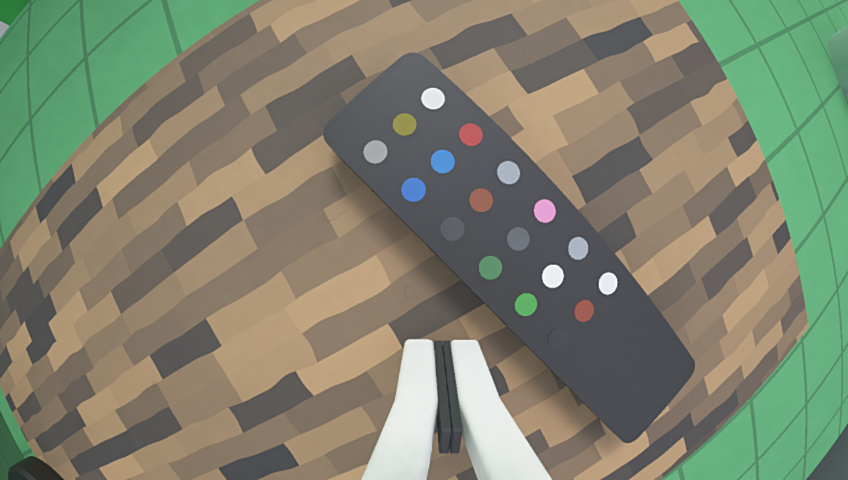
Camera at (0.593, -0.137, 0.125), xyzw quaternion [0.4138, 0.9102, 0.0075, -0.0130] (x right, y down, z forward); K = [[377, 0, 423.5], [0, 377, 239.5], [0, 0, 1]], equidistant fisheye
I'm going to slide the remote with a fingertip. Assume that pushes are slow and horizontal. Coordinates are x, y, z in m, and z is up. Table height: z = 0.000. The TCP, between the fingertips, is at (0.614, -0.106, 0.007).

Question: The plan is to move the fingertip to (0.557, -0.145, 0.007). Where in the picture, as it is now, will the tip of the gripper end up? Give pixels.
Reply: (467, 140)

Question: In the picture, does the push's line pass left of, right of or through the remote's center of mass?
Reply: Left of it

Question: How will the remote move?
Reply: It slides, and turns clockwise by about 25° (seen from above).
